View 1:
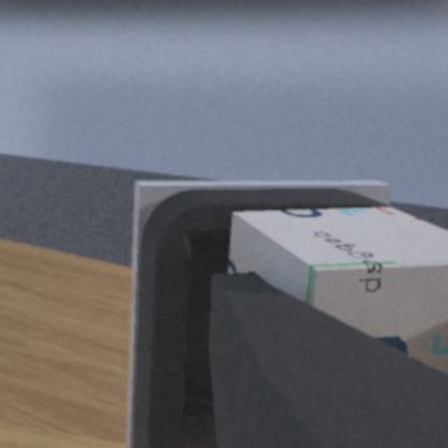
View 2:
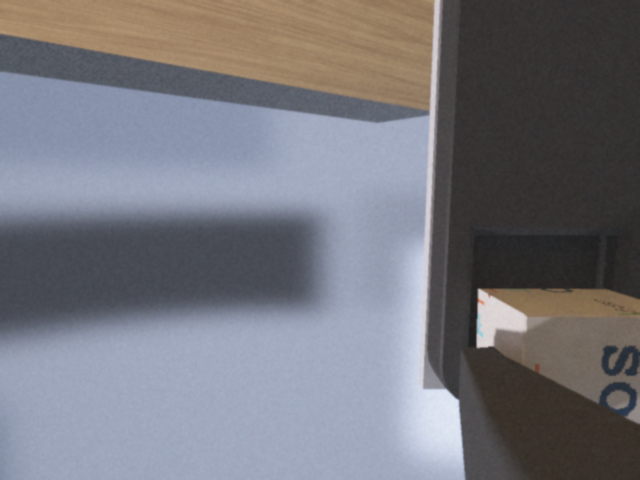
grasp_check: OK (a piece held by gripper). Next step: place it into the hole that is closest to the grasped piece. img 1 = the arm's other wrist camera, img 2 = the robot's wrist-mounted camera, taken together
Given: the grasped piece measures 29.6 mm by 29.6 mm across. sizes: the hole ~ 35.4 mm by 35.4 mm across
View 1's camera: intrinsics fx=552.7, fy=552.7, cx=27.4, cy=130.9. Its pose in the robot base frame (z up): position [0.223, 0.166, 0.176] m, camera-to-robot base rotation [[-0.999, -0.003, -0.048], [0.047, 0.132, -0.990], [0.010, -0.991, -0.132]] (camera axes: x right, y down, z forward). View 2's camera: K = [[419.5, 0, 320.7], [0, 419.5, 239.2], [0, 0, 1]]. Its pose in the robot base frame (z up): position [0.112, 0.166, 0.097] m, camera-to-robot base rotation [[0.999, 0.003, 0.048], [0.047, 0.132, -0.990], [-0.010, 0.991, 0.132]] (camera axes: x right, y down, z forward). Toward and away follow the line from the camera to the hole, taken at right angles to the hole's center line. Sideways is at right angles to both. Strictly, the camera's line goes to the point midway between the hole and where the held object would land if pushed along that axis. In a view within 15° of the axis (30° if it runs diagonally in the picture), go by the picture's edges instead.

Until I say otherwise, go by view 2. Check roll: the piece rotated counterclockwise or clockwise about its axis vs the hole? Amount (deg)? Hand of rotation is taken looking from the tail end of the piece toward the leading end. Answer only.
0°
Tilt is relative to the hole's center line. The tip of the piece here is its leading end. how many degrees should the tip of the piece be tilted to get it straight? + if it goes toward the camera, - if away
+4°
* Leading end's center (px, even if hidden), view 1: (303, 287)
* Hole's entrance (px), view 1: (284, 331)
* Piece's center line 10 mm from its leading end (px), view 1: (340, 314)
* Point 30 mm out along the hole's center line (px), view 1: (398, 442)
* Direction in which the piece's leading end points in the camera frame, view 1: [-0.11, -0.18, 0.98]
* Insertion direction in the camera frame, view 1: [-0.05, -0.13, 0.99]
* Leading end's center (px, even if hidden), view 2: (538, 349)
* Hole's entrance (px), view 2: (545, 309)
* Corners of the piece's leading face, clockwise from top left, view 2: (479, 290), (602, 290), (595, 408), (475, 407)
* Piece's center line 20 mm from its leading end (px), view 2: (591, 386)
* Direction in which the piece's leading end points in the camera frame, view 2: [0.01, -0.08, 1.00]
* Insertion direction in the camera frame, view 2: [-0.05, -0.13, 0.99]
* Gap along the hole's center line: 1.7 mm
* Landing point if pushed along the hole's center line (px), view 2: (534, 347)
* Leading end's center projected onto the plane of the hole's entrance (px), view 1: (298, 283)
